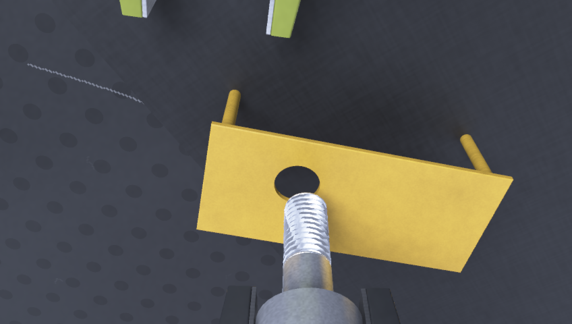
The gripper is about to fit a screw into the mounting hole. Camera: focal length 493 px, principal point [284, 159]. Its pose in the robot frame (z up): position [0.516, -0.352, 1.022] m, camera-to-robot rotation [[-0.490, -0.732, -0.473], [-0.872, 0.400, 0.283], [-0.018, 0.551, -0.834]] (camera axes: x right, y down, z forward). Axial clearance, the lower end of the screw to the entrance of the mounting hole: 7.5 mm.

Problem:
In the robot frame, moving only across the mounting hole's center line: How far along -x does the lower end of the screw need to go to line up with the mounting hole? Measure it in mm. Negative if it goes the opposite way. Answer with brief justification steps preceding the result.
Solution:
Move right ≈ -3.0 mm, along [-0.46, -0.89, 0.00]
Move to the far side ≈ -5.3 mm, along [-0.89, 0.46, 0.00]
x: -3.0 × -0.46 + -5.3 × -0.89 = 6.1 mm
So: -6.1

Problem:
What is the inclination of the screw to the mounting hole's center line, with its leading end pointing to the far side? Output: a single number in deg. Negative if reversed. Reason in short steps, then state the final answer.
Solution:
If it were straight, the screw would be seen about 39° from end-on
It's seen about 39° from end-on
Its rear end leans 39 - 39 = 0°
So: 0

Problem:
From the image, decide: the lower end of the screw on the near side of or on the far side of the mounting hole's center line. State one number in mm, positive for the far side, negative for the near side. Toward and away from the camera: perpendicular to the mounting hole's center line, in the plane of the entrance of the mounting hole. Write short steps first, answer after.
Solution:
Leading end at [305, 208], mounting hole at [297, 184]
Gap along the axis ≈ 7.5 mm
Pushed straight in, it lands at [305, 195]
Its miss has a component of 11.1 px to the far side
Scale that way ≈ 2.1 px/mm
Offset = 11.1 / 2.1 = 5.3 mm
So: 5.3

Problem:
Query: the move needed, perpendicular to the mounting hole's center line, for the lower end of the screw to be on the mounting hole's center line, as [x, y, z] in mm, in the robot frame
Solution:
[6.1, 0.2, 0.0]

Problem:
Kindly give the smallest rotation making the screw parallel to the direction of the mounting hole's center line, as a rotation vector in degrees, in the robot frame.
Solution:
[0, 0, 0]
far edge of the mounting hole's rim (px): [297, 202]
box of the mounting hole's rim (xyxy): [274, 165, 319, 202]
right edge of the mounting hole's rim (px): [320, 184]
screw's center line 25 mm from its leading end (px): [306, 256]
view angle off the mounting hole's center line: 36°
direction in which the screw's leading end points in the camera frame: [0.02, -0.55, 0.83]
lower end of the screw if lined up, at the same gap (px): [297, 197]
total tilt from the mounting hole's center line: 0°
